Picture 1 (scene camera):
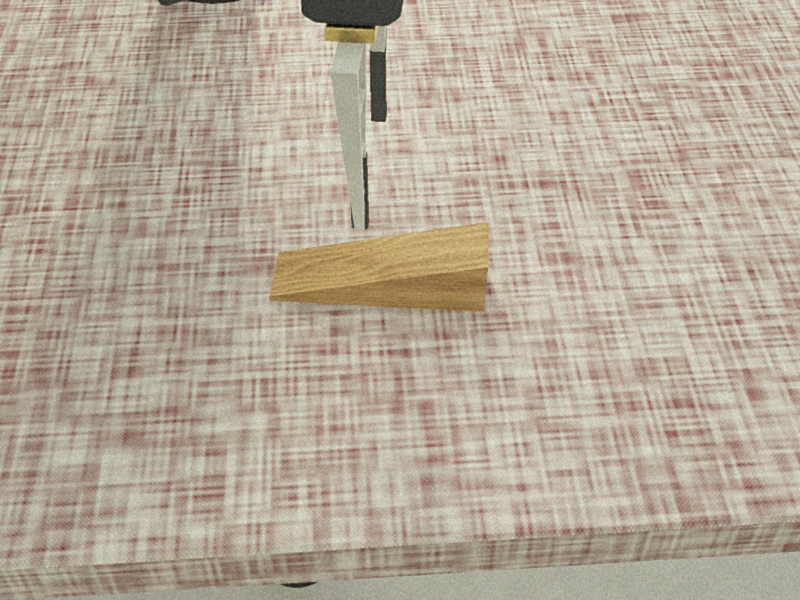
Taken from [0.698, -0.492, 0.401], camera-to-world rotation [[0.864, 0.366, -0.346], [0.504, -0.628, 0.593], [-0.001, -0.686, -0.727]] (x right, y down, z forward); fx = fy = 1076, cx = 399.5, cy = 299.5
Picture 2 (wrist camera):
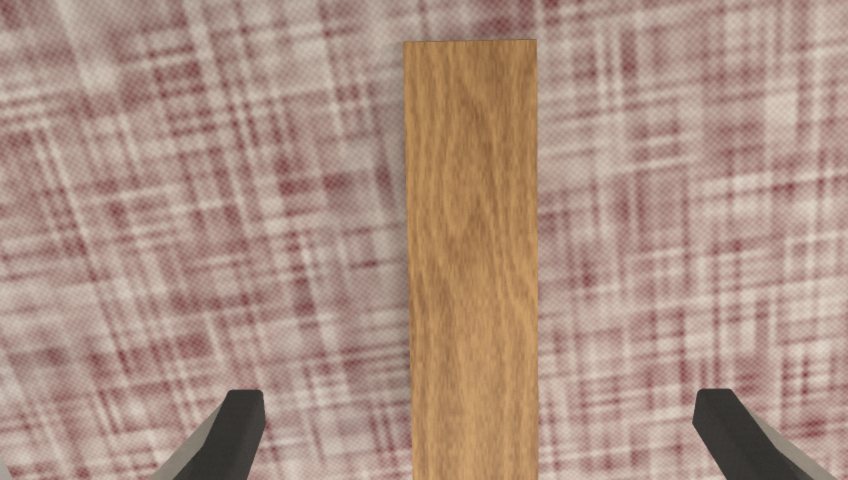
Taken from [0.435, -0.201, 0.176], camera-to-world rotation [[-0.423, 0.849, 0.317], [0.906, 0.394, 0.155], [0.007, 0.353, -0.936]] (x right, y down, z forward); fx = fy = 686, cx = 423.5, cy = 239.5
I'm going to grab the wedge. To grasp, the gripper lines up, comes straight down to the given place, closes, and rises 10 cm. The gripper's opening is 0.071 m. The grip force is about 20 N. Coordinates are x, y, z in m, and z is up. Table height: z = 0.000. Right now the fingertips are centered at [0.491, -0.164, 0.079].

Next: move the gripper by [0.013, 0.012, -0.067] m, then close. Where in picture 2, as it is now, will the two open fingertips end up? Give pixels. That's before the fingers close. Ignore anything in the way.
[342, 311] and [609, 311]

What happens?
It's held firmly, and lifts cleanly.

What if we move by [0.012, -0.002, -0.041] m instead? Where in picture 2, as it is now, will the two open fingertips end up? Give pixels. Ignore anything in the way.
[276, 340] and [588, 339]

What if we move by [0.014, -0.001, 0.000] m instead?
[231, 469] and [645, 468]

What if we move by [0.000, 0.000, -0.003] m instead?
[269, 395] and [685, 394]

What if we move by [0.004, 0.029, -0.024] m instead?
[414, 405] and [757, 404]
